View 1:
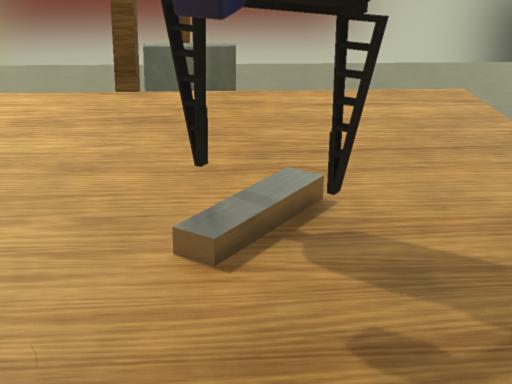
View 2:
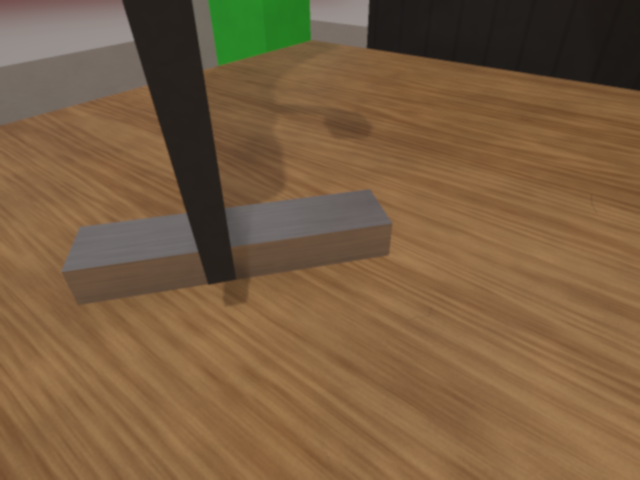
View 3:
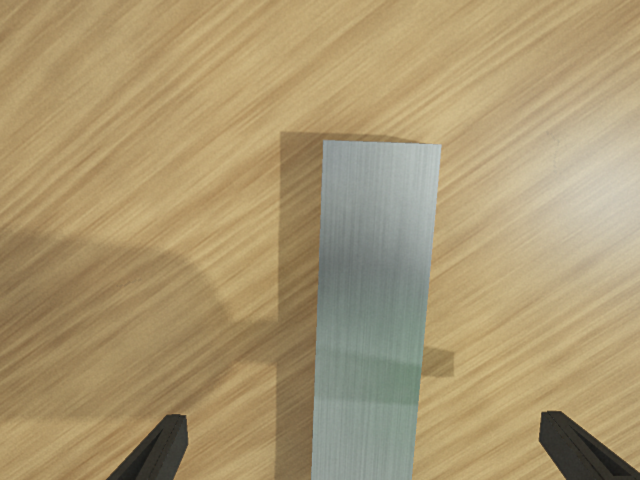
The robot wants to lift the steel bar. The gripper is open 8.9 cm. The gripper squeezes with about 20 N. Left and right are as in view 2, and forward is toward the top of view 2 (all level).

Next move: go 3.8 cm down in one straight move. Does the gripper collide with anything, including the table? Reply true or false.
true
